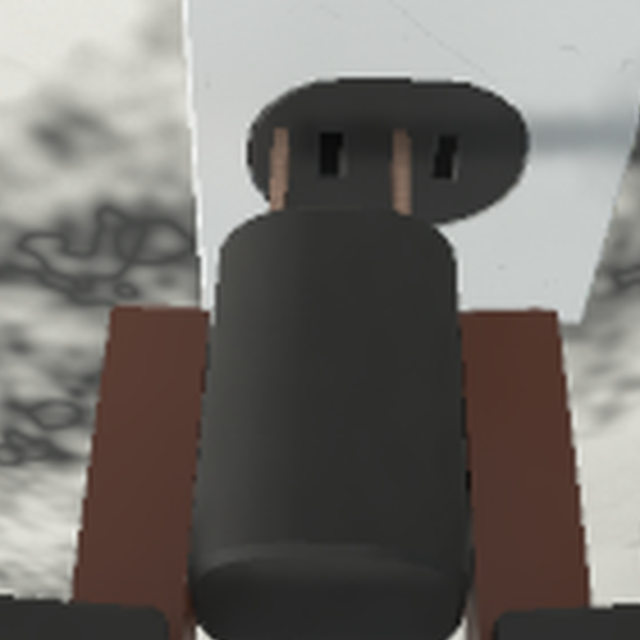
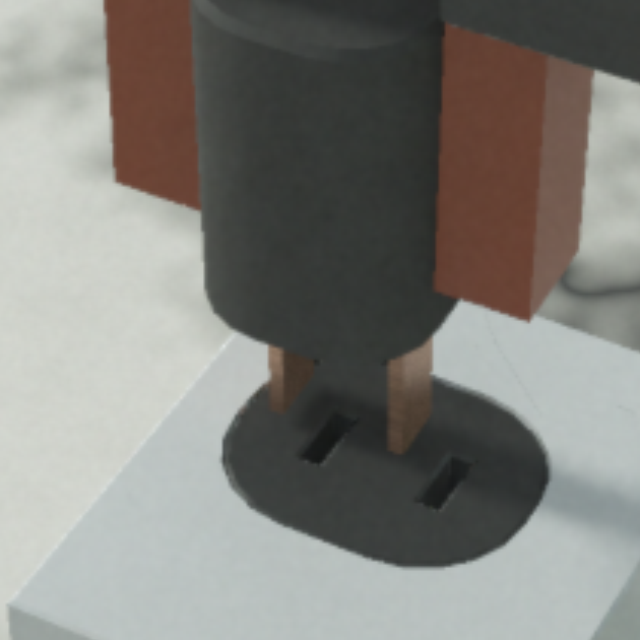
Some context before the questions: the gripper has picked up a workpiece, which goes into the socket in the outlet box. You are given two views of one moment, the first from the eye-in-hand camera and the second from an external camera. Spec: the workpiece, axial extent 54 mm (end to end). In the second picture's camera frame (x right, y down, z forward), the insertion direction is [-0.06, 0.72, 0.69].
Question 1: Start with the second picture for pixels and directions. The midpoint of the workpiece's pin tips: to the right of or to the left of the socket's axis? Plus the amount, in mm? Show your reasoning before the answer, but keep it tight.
Tip at (350, 414), socket at (386, 458)
Gap along the axis ≈ 1.0 mm
Pushed straight in, it lands at (350, 421)
Its miss has a component of 36.2 px left
Scale that way ≈ 10.39 px/mm
Offset = 36.2 / 10.39 = 3.5 mm
So: 3.5 mm left
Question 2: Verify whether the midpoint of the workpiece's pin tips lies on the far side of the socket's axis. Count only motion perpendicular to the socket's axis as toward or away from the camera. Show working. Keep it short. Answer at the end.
The second picture: tip at (350, 414), socket at (386, 458)
The first picture: tip at (341, 147), socket at (388, 158)
Let g be the gap along the axis, d the offset away from the second picture's camera, and s the offset to the right in the second picture
s ≈ -3.5 mm
In the second picture it looks 4.1 mm out along the axis: 0.71 g + 0.71 d + 0.01 s = 4.1
In the first picture it looks -1.4 mm out along the axis: 0.75 g - 0.61 d - 0.25 s = -1.4
Solving: g = 0.9 mm, d = 4.9 mm
So: Yes
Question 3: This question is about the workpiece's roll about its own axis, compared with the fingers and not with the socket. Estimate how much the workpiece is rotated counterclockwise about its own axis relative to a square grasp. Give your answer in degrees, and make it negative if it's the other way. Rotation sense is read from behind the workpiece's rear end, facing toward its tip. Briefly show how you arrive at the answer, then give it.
Across its tip, its midline runs from (285, 392) to (417, 437)
Square in the fingers, that would run from (285, 392) to (417, 437)
So it's rolled about 0°
So: 0
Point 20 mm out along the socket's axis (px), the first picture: (392, 305)
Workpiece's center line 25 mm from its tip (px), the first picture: (335, 338)
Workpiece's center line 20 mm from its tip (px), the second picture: (349, 257)
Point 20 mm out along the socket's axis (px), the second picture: (390, 302)
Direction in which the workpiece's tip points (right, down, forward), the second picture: [-0.04, 0.72, 0.69]
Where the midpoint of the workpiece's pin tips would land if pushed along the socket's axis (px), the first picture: (341, 140)
